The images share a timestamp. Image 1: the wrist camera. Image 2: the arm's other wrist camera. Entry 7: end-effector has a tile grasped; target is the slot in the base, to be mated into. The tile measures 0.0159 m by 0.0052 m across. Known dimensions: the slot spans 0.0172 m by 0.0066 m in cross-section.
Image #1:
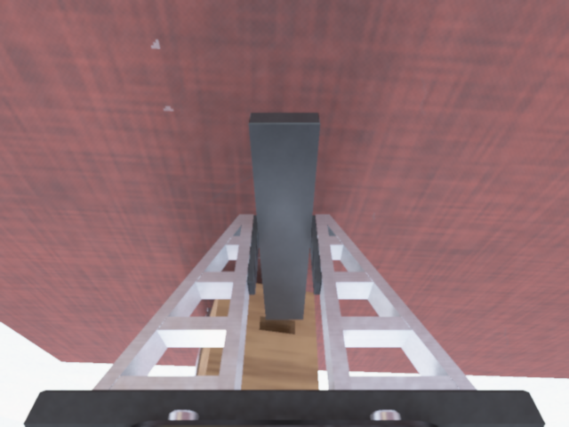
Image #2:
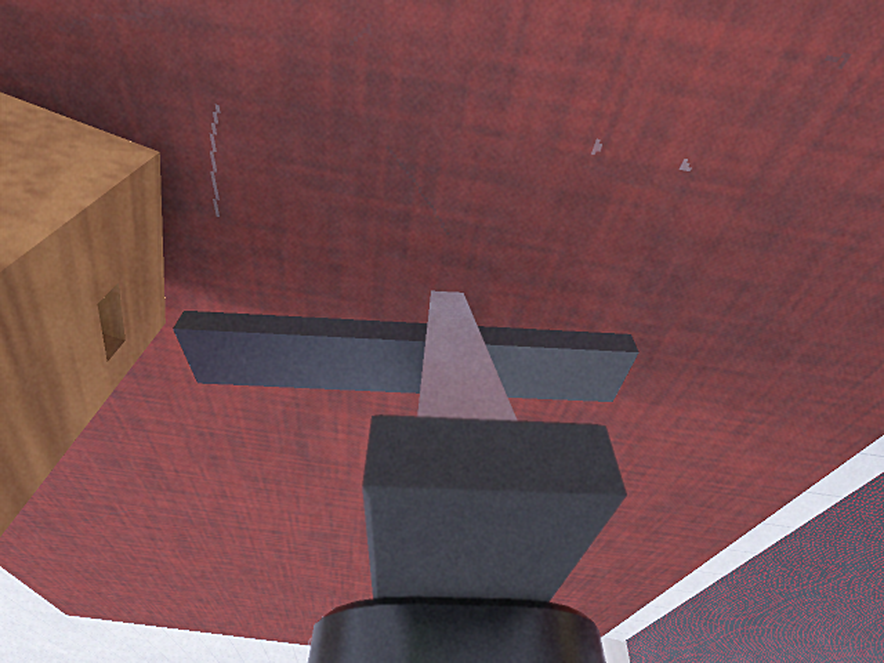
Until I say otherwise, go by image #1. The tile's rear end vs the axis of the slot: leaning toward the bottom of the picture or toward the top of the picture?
up
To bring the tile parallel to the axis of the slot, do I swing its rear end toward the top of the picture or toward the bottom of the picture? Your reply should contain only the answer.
down
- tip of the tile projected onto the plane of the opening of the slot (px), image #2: [107, 323]
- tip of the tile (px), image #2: [190, 348]
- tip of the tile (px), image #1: [284, 314]
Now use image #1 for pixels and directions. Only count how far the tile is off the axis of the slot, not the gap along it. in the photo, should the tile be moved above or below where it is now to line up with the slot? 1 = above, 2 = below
1
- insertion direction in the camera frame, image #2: [-0.93, -0.32, -0.20]
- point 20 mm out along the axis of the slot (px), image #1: [291, 307]
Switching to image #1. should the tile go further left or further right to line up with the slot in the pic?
further right
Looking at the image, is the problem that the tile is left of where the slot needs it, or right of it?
It's left of it.
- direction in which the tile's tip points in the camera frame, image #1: [0.00, 0.72, 0.69]
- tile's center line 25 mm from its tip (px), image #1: [284, 281]
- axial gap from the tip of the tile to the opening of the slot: 15.7 mm
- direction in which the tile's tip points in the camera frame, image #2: [-1.00, -0.05, -0.05]
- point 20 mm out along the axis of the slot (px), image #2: [214, 354]
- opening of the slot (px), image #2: [112, 323]
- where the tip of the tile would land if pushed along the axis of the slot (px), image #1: [274, 327]
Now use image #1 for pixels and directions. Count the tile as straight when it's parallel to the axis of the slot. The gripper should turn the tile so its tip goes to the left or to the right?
So the tip goes to the left.
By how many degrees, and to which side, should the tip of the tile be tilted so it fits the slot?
17° to the left
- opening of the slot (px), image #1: [277, 325]
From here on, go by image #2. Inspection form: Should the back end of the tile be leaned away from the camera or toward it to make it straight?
The back end should be leaned 11° away from the camera.
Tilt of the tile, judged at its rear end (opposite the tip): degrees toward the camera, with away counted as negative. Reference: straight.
11°
